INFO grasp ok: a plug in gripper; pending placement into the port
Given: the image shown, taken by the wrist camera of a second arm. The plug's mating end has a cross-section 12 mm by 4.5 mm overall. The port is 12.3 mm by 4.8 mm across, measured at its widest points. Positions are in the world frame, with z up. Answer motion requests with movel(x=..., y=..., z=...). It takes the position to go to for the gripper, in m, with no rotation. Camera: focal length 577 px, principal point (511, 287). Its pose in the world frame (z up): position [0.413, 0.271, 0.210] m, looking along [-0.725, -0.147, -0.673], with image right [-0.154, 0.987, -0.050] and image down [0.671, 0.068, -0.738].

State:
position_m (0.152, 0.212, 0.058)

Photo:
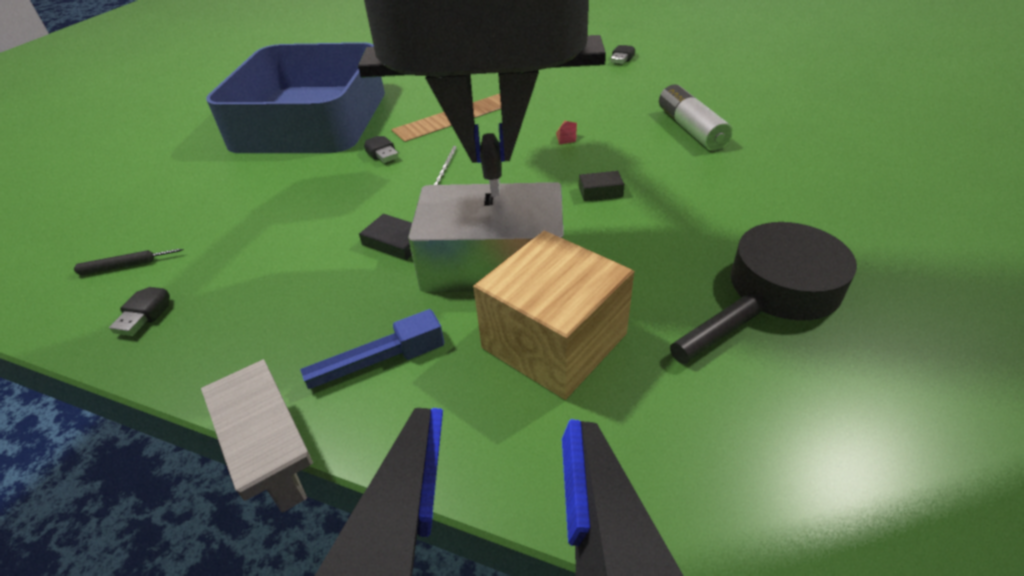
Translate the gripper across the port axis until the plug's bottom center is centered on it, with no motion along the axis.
movel(x=0.155, y=0.208, z=0.058)
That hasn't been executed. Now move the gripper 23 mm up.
movel(x=0.152, y=0.212, z=0.081)
